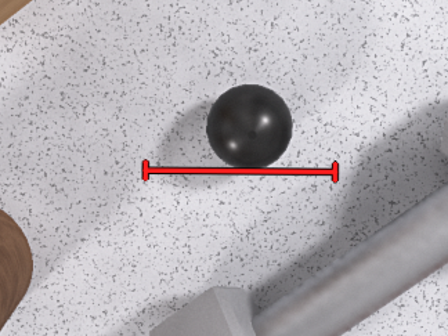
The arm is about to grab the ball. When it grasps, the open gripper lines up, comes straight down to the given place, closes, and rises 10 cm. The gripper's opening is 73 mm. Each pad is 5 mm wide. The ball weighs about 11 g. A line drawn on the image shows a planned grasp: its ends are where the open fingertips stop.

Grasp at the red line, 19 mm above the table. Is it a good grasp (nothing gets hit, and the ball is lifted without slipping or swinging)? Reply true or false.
false
